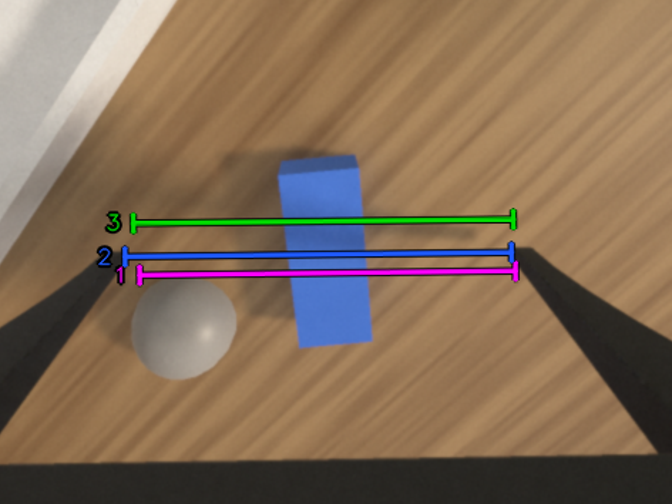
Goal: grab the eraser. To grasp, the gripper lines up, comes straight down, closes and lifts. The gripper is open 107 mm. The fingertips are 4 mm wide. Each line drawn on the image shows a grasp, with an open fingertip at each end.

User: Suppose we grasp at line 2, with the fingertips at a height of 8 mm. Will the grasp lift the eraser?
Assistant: Yes
